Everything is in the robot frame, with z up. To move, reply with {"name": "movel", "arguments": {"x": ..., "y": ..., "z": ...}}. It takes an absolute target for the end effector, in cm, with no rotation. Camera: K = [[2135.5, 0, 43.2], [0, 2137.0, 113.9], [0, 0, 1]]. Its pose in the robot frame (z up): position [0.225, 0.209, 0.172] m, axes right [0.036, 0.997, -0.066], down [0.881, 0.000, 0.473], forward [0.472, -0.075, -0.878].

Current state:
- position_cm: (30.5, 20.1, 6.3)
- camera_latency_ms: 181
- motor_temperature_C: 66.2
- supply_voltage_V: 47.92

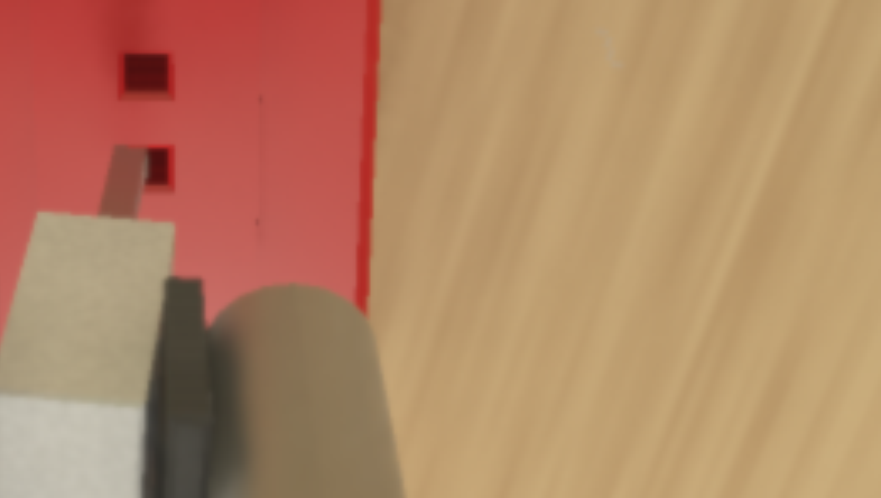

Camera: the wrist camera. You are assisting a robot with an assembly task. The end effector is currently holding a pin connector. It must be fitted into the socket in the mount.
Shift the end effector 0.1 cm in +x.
{"name": "movel", "arguments": {"x": 30.6, "y": 20.1, "z": 6.3}}
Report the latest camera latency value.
181 ms
